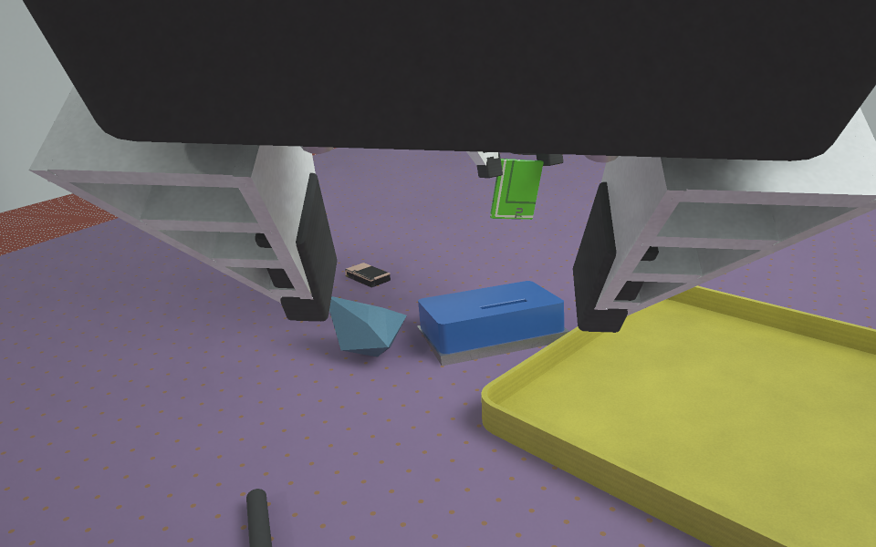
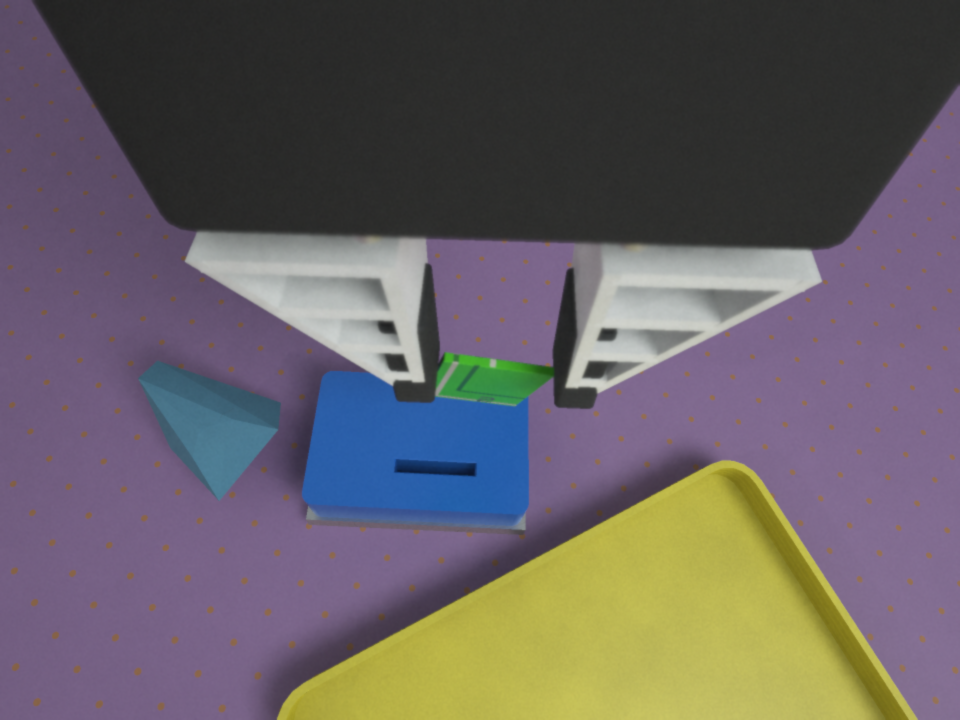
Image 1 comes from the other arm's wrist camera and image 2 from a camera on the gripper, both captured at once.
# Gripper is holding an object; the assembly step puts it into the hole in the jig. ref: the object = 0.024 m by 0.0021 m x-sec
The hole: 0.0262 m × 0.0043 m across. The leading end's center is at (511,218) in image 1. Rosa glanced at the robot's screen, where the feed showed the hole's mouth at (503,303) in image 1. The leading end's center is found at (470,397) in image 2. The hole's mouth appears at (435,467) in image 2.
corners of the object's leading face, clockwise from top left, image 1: (489,217), (531,218), (532,219), (491,218)
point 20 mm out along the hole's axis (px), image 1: (502,268)
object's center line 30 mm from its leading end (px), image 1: (521,163)
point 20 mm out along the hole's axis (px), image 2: (435,446)
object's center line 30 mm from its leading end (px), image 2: (498,366)
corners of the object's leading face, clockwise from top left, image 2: (425,387), (515,398), (514,406), (424,395)
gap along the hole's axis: 46 mm
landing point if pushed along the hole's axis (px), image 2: (463,454)
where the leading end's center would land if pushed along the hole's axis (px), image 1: (515,298)

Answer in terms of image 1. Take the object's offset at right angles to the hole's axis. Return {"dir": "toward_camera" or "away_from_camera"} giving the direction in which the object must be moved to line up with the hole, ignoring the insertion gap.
{"dir": "toward_camera"}

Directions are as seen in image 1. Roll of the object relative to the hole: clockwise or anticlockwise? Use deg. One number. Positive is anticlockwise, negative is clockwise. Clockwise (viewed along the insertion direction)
-1

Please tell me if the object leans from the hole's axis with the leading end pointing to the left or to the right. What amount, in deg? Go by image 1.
left, 12 deg

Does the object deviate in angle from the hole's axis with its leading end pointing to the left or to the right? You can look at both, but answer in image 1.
left

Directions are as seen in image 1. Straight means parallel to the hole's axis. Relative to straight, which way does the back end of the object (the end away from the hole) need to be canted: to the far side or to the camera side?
Far side

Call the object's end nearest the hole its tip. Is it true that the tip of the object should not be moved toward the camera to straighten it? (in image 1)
No
